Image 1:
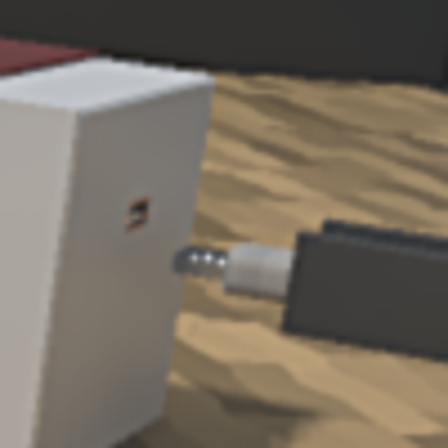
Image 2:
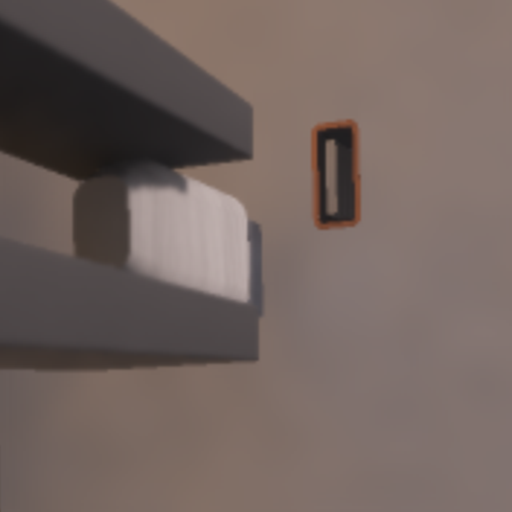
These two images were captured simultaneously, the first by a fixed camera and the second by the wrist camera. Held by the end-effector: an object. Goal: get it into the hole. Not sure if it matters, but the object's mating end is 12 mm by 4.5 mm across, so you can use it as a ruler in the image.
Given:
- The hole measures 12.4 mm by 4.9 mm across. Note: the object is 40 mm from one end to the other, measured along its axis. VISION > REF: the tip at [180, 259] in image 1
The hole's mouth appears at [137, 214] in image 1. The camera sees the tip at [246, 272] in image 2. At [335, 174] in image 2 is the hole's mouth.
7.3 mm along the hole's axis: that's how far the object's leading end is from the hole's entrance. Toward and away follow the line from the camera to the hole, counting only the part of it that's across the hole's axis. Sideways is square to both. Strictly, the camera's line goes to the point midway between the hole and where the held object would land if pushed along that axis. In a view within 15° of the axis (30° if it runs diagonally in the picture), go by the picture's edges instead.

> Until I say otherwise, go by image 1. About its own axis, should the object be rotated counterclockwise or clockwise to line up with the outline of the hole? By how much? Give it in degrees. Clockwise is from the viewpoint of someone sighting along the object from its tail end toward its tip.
0.0 degrees

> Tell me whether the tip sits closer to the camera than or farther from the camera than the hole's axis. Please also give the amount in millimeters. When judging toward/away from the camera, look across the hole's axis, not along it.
14 mm farther

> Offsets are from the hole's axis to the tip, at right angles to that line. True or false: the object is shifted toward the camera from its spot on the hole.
False

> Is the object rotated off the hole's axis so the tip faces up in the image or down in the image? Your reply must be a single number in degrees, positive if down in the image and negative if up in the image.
0.0

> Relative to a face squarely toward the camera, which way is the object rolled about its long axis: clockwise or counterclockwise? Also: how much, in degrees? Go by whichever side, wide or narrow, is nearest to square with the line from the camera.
Can't tell exactly from this view: somewhere between 18.0 degrees clockwise and 20.0 degrees counterclockwise. I'd look again from closer, or from another side.
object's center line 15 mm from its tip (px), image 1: [246, 270]
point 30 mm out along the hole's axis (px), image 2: [253, 124]
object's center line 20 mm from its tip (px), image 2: [182, 251]
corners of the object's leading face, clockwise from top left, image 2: [228, 227], [261, 223], [264, 317], [231, 320]
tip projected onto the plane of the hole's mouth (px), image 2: [266, 278]
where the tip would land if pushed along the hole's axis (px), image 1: [148, 253]
